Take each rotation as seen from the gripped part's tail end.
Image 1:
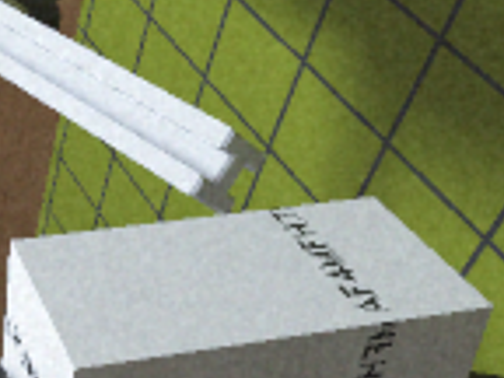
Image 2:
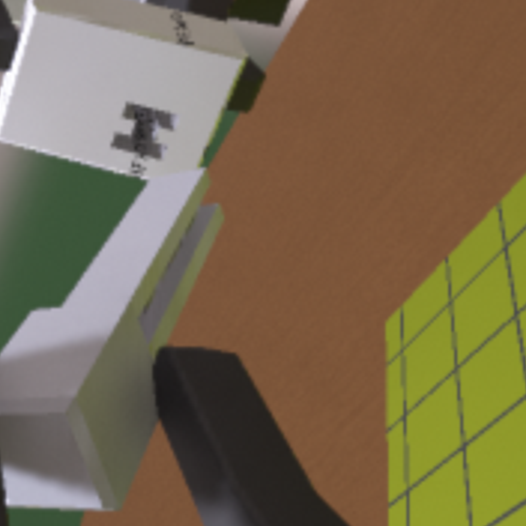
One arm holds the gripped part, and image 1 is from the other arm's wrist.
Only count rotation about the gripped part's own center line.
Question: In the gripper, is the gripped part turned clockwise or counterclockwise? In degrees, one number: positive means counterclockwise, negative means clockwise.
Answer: 29

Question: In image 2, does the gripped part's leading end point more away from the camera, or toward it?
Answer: away

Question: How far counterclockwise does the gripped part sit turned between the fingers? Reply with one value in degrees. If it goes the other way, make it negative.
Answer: 29
